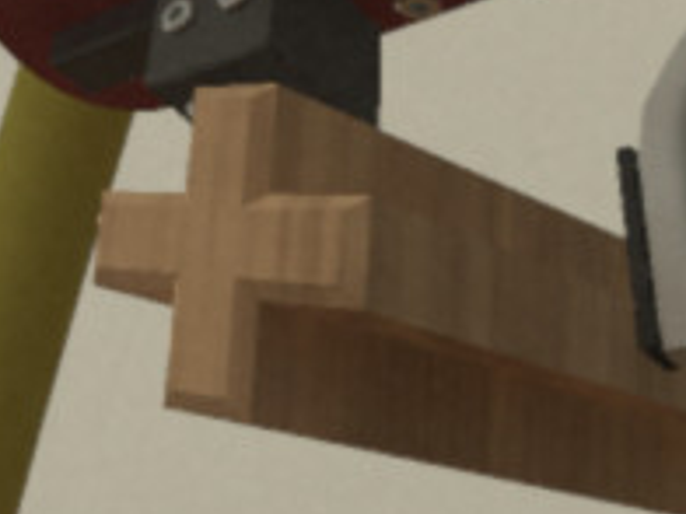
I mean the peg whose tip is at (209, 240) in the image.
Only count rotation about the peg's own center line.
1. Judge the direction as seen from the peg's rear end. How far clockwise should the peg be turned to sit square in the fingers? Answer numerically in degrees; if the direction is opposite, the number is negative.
15
